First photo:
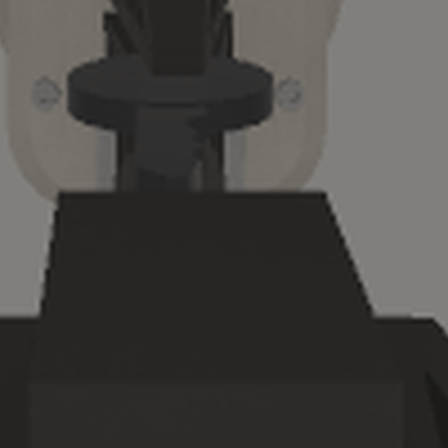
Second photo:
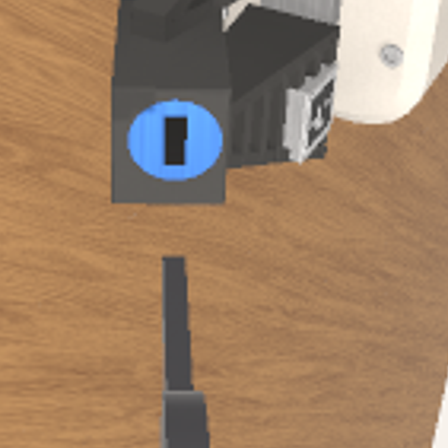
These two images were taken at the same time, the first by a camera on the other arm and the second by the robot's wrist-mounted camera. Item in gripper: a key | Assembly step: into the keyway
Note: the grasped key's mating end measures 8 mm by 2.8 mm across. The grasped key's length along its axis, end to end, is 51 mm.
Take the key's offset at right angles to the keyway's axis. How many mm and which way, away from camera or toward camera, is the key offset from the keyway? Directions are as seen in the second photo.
1.4 mm away from the camera.
